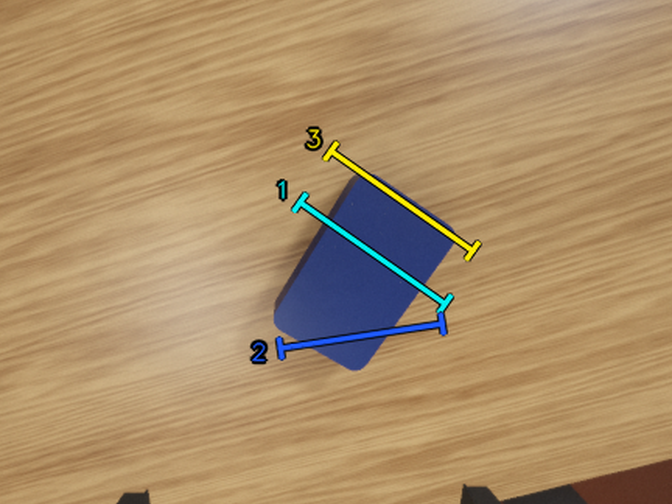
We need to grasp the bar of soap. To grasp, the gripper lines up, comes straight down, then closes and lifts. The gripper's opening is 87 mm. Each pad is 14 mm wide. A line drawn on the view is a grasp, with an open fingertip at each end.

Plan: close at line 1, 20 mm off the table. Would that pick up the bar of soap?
Yes.
